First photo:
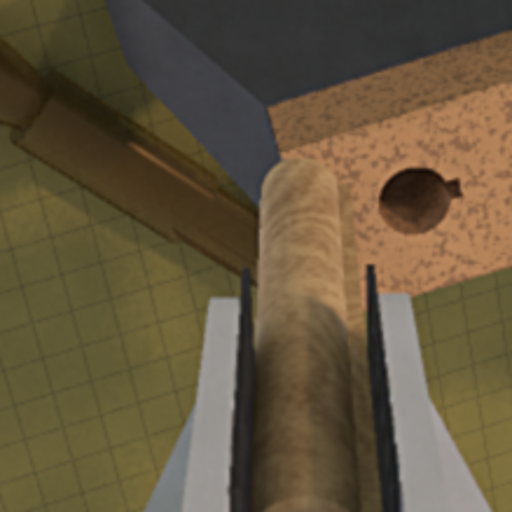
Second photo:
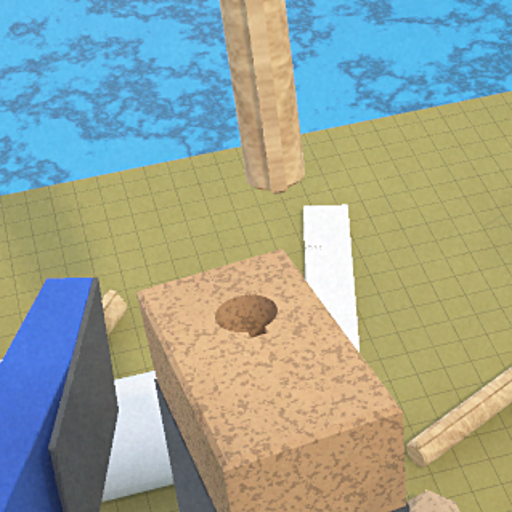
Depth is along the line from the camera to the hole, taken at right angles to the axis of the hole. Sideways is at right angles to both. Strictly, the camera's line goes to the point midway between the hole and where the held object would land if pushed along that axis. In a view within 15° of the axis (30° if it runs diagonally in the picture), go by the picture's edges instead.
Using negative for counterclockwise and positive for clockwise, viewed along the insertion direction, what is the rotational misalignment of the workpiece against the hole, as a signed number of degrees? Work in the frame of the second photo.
+14°

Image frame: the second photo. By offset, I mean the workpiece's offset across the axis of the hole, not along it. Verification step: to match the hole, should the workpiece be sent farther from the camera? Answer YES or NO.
NO

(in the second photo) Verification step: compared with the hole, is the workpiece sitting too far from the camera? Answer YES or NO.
YES

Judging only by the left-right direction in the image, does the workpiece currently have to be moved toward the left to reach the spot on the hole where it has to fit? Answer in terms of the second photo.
Yes

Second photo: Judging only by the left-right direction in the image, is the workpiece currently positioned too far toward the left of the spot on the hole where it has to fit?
No

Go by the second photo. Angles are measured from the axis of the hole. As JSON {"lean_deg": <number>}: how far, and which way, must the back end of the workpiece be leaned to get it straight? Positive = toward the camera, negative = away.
{"lean_deg": 6}

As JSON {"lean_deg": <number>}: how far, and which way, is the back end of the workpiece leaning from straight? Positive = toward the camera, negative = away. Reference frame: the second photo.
{"lean_deg": -6}

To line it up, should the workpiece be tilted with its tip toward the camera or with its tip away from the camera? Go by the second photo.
Tilt it 6° with its tip away from the camera.
